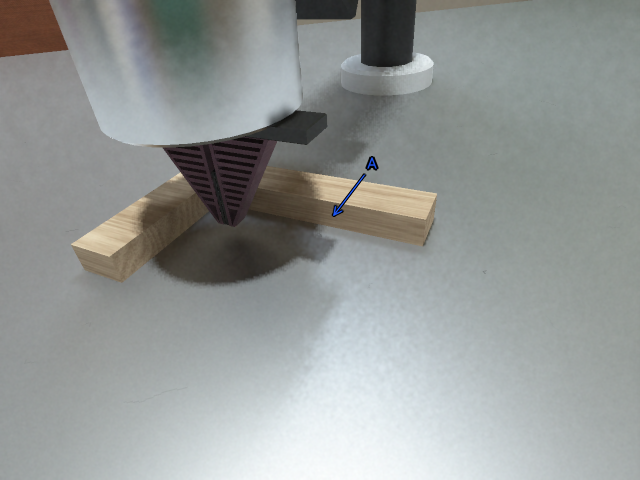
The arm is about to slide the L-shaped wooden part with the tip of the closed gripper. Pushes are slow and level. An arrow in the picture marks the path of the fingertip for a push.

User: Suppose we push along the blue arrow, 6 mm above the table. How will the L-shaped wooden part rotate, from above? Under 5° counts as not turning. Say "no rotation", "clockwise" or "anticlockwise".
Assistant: clockwise
